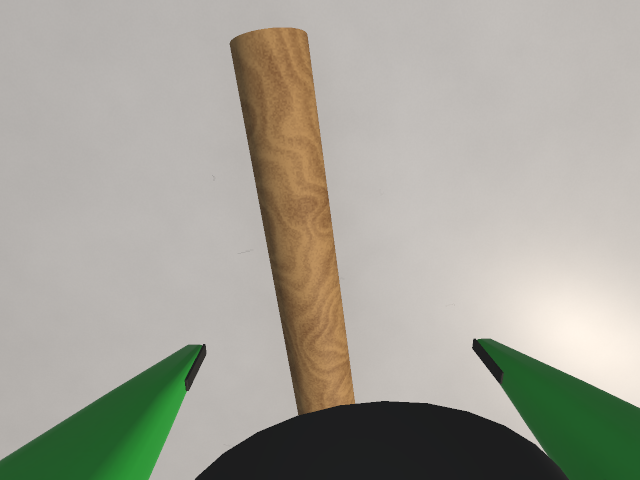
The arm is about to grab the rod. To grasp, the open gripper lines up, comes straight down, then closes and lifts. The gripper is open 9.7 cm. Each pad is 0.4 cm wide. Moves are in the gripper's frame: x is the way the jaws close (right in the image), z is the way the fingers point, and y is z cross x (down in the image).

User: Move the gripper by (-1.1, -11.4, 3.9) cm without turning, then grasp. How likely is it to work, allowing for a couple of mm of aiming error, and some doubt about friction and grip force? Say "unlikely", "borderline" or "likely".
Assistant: unlikely

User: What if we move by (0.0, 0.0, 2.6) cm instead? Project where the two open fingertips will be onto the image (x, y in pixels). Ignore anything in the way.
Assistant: (223, 314) and (446, 310)

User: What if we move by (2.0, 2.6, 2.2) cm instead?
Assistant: (270, 372) and (487, 367)

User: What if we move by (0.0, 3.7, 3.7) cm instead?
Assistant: (233, 370) and (430, 366)

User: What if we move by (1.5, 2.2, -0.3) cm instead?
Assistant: (251, 404) and (510, 398)

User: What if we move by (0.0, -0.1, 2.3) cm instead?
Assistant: (221, 316) and (448, 311)

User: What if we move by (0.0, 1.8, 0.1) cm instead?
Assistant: (211, 388) and (465, 382)

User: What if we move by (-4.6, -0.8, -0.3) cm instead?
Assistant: (66, 337) and (349, 331)

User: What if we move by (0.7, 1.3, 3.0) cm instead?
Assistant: (243, 335) and (456, 331)
